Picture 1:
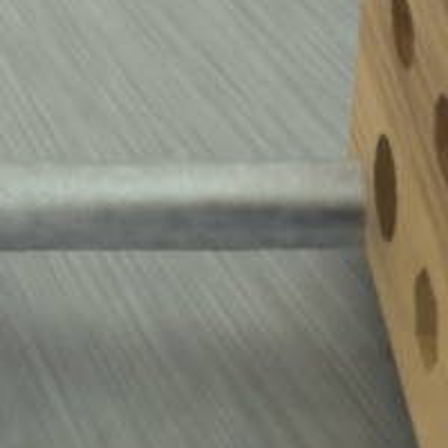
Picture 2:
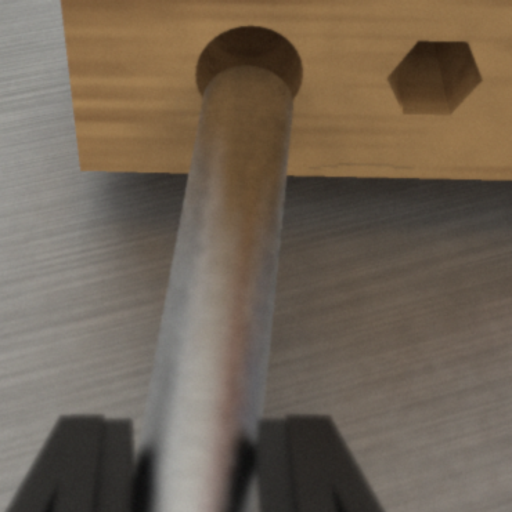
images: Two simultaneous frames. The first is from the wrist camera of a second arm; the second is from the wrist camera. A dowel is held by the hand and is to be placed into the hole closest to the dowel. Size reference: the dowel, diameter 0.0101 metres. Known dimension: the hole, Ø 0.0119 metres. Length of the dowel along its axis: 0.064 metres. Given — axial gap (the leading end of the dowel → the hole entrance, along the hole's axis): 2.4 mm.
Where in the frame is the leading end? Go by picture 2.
(247, 104)
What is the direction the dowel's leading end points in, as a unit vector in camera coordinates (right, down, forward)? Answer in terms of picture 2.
[0.12, -0.81, 0.57]
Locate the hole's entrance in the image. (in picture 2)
(249, 75)
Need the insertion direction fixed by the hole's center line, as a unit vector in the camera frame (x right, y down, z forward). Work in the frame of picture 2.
[0.04, -0.78, 0.63]
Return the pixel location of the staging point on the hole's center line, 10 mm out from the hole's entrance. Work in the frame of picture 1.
(294, 188)
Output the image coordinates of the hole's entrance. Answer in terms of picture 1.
(385, 187)
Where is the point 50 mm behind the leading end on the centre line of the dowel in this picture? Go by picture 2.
(192, 497)
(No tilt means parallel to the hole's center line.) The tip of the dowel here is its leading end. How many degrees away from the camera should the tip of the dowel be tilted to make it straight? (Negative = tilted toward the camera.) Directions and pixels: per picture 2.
4°
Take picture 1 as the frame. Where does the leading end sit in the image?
(361, 203)
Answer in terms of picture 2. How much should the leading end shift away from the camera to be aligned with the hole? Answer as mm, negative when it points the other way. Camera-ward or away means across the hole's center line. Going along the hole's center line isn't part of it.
-2.1
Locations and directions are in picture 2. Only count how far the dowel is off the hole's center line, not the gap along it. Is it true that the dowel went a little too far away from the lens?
Yes
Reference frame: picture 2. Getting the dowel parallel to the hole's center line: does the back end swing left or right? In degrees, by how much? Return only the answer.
right, 5°
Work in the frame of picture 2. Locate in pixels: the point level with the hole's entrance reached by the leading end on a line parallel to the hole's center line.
(247, 92)
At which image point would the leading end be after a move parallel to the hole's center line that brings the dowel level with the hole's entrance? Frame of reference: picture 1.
(383, 202)
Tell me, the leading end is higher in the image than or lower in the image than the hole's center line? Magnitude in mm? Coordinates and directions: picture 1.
lower, 1.6 mm
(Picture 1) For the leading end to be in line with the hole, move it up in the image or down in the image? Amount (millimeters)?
up, 1.6 mm
